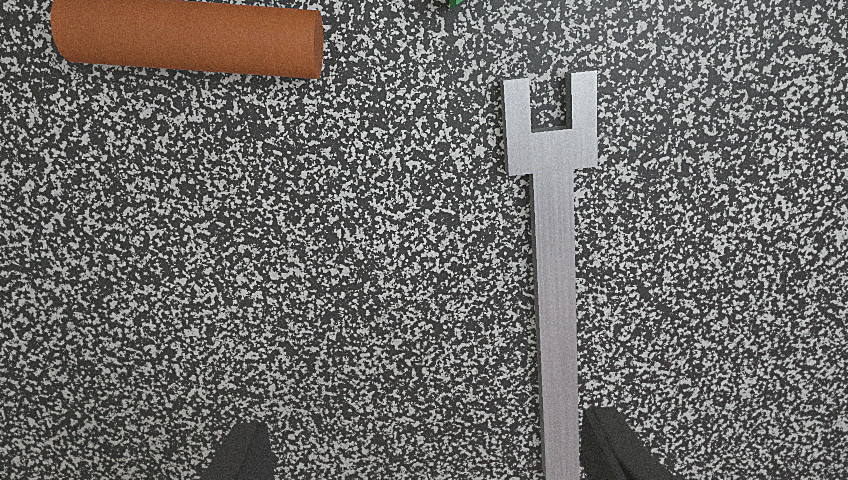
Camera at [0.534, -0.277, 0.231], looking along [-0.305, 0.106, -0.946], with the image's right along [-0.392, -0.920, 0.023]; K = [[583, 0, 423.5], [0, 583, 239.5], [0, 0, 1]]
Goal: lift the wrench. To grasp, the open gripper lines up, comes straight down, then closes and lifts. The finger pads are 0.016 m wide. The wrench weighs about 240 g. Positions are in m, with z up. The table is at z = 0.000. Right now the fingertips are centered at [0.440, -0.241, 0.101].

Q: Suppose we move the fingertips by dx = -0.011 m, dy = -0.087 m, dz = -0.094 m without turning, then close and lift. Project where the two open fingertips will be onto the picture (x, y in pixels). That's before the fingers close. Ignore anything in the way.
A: [525, 245] and [726, 236]

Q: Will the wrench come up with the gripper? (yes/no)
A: yes

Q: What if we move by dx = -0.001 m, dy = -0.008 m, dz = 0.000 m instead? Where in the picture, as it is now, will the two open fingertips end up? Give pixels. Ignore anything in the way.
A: [300, 438] and [611, 424]

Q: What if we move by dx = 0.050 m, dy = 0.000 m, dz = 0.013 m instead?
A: [149, 312] and [526, 296]

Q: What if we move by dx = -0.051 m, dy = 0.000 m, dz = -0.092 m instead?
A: [372, 398] and [559, 390]

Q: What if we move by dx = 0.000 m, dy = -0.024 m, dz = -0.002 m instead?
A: [354, 411] and [664, 398]

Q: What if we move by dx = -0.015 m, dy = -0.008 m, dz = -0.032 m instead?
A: [336, 409] and [589, 398]

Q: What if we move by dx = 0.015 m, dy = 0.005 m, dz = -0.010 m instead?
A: [238, 390] and [537, 377]
